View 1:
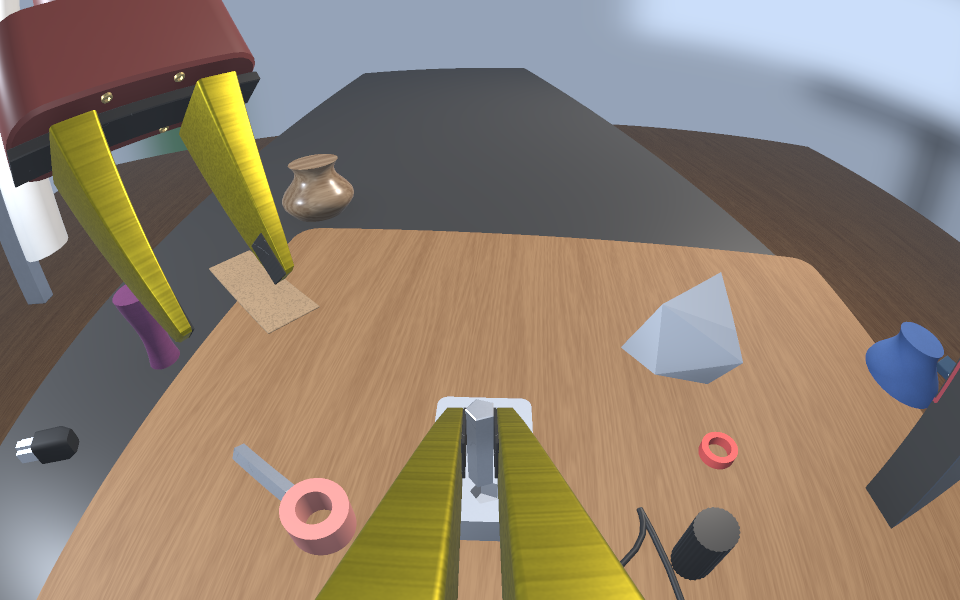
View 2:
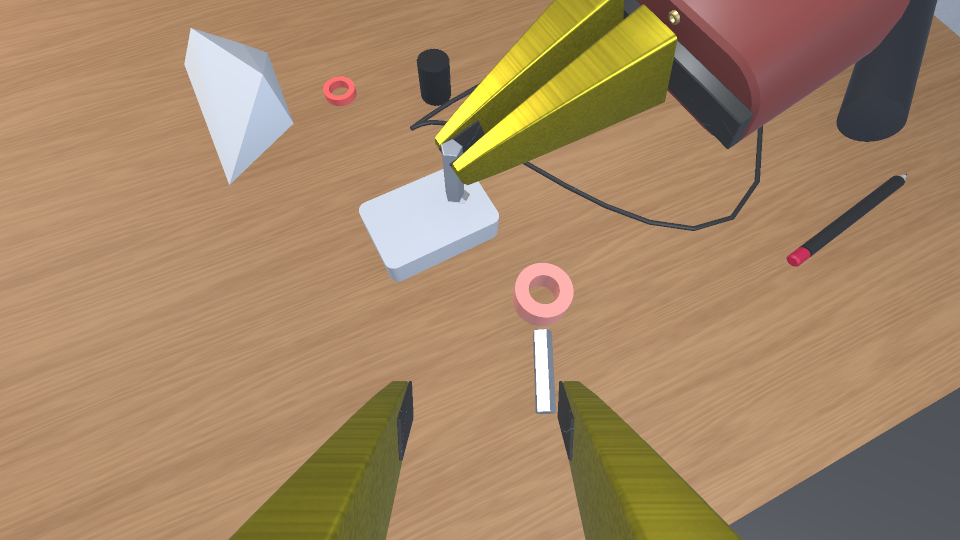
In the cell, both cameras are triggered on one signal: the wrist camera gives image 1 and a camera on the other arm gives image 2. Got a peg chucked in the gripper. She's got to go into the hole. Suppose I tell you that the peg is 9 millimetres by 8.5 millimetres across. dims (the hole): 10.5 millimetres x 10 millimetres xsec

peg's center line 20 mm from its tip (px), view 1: [481, 443]
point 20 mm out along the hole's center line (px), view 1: [485, 459]
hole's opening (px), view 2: [459, 195]
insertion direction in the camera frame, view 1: [0.00, 0.83, 0.56]
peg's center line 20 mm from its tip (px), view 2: [452, 171]
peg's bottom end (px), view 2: [454, 195]
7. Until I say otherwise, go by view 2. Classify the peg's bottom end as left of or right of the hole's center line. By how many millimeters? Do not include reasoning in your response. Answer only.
2.3 mm left
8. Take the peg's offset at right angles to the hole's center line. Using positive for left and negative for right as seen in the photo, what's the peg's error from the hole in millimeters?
+2.3 mm
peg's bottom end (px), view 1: [481, 477]
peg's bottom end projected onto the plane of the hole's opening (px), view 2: [454, 200]
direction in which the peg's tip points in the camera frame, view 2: [-0.03, 0.39, 0.92]
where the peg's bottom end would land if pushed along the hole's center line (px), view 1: [481, 484]
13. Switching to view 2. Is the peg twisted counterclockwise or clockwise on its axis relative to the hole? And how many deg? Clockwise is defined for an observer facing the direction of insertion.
2 deg counterclockwise
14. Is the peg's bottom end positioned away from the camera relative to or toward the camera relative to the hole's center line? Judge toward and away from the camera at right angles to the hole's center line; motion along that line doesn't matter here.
toward
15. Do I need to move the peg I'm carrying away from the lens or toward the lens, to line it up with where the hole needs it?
I need to move it away from the lens.
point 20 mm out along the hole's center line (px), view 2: [458, 171]
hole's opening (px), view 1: [485, 491]
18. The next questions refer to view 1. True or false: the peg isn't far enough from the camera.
False
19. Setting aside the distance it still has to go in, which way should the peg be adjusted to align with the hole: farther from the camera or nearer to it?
Nearer
